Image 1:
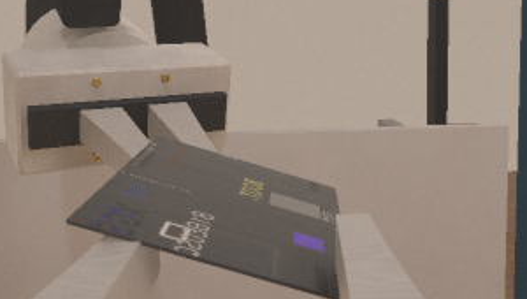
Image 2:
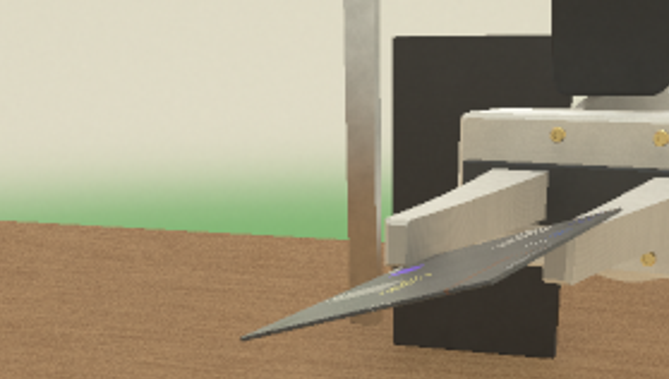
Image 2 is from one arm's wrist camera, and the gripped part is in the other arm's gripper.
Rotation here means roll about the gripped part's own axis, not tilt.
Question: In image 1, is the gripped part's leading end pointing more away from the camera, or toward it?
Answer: away
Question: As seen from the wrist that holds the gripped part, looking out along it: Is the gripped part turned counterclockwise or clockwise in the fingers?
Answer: clockwise
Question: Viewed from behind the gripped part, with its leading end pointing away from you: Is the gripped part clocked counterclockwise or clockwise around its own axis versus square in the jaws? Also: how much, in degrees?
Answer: clockwise, 17.7°
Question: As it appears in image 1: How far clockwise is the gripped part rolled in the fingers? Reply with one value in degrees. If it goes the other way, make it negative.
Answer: +17.7
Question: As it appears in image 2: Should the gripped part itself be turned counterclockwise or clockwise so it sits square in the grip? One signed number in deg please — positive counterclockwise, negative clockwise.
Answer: -17.7
